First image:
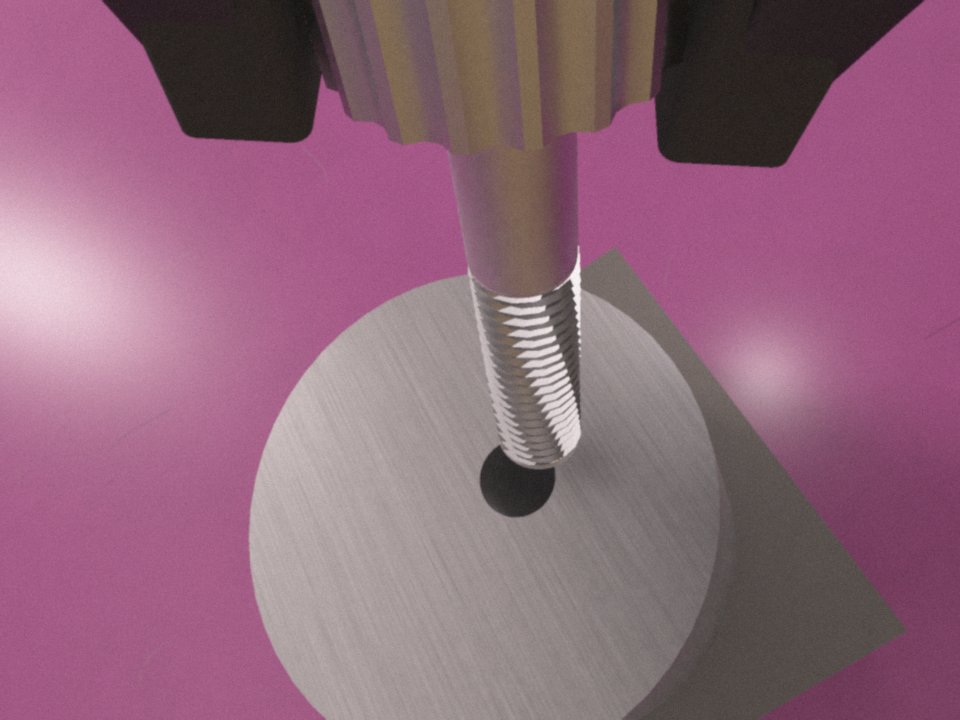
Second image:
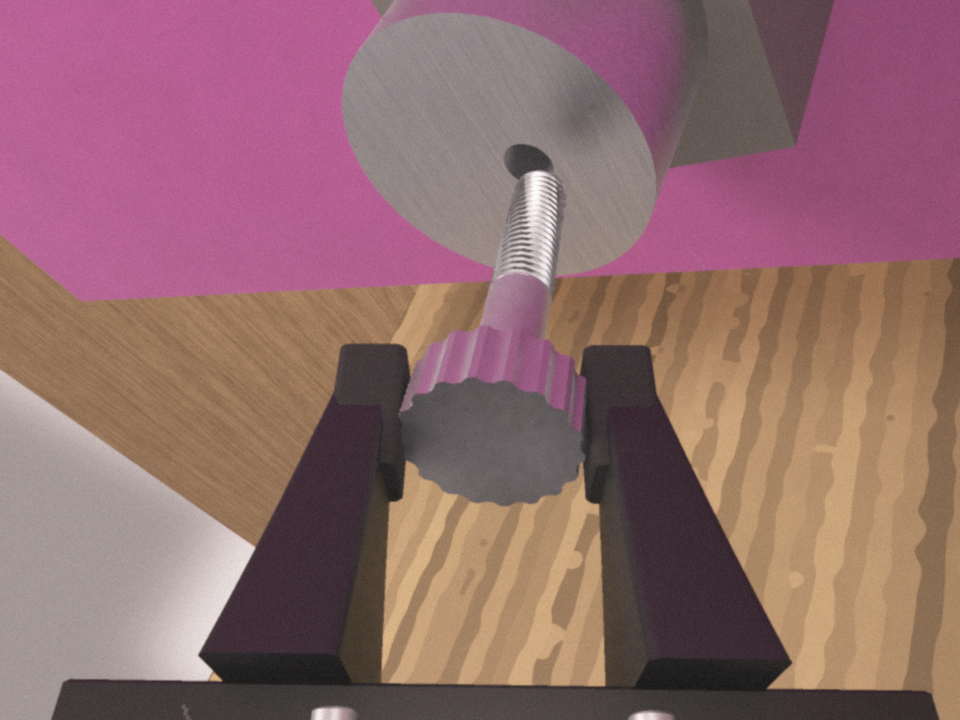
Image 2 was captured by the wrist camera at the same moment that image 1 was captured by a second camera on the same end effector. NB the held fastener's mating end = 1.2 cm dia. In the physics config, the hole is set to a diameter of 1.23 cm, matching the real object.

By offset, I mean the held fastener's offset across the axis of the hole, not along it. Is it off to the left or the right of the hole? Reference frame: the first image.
right
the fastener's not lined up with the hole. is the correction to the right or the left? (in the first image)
to the left
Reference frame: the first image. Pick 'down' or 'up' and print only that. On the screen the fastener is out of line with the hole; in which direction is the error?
up
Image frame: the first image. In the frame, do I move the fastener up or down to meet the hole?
down
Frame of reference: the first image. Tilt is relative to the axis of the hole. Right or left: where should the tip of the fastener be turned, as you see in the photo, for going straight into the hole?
right
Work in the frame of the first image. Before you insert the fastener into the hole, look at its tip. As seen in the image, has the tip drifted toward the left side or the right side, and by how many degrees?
The left side, 12.4 degrees
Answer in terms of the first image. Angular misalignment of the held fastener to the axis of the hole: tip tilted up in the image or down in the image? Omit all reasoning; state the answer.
down
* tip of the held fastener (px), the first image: (539, 433)
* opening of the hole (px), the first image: (517, 477)
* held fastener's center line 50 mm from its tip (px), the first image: (513, 156)
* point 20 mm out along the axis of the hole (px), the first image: (473, 447)
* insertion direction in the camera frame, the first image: [0.33, 0.33, 0.89]
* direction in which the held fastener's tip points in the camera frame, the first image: [0.11, 0.58, 0.81]
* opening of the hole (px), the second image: (528, 165)
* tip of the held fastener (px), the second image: (540, 193)
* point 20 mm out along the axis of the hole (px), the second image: (497, 227)
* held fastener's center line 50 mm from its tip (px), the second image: (510, 344)
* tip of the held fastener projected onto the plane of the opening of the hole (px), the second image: (556, 159)
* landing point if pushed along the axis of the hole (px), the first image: (558, 451)
